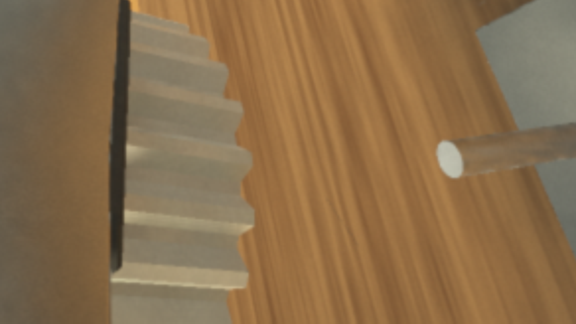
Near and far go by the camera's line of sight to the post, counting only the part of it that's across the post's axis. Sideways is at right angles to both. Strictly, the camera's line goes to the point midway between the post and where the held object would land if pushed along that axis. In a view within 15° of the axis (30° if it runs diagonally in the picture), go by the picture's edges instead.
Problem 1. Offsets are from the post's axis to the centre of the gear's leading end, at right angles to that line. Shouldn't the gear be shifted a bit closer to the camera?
Yes
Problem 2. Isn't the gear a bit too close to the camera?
No
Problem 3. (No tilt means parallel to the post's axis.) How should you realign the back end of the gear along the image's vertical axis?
Tilt it down
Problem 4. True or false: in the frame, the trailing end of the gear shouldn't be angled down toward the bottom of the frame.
False
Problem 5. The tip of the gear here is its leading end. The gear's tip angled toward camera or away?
away
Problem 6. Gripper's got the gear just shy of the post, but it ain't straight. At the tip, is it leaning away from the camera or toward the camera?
Away
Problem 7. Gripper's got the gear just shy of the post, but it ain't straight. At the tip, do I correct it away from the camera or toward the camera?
Toward
